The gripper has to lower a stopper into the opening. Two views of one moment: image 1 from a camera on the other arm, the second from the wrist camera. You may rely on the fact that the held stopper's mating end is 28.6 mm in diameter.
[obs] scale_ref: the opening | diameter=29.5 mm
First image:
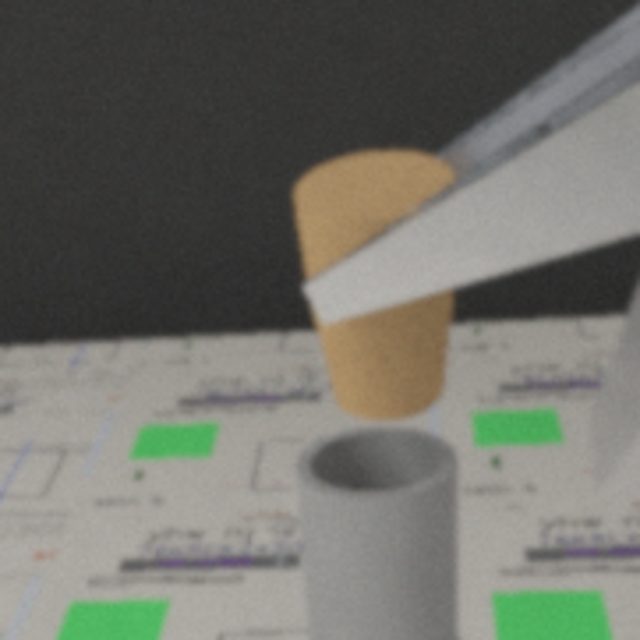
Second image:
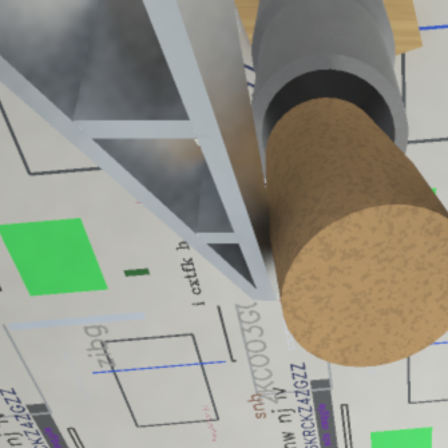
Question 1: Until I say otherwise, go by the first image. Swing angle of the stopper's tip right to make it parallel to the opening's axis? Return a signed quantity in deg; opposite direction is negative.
-2

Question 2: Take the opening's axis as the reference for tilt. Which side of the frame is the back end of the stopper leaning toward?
Left

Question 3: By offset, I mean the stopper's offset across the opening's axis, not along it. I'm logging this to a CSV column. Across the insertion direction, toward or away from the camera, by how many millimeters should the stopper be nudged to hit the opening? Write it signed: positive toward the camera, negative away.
1

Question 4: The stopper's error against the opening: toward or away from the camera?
Away

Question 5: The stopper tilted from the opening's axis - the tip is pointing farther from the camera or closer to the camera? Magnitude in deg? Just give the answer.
10° farther

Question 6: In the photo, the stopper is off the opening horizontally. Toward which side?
The right side
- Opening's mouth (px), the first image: (375, 460)
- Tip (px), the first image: (389, 390)
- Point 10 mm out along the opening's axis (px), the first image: (374, 419)
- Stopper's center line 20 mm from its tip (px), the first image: (382, 306)
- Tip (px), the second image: (323, 156)
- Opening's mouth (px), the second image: (328, 137)
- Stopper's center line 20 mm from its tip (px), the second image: (344, 207)
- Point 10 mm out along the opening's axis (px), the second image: (330, 158)
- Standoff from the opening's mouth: 16 mm
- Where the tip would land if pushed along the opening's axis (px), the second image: (322, 123)
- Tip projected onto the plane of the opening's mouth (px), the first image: (391, 457)

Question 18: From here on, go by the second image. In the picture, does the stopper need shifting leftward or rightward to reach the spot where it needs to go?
It needs shifting rightward.

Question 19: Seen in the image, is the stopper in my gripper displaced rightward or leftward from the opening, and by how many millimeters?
Leftward, 1 mm
